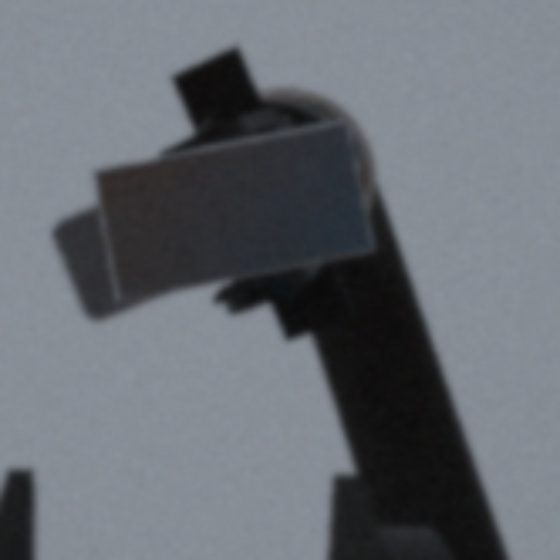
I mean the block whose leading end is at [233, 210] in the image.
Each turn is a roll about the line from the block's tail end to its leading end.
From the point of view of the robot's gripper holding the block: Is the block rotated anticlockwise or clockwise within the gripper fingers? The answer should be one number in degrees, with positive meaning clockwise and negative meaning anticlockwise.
-12

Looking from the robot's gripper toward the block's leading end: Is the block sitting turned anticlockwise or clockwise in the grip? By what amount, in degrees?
Anticlockwise, 12 degrees

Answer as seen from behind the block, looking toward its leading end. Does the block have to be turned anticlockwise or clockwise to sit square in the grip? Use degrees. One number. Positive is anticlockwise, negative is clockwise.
-12

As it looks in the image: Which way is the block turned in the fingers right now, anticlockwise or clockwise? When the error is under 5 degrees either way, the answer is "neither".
Clockwise

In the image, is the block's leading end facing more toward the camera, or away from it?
Toward
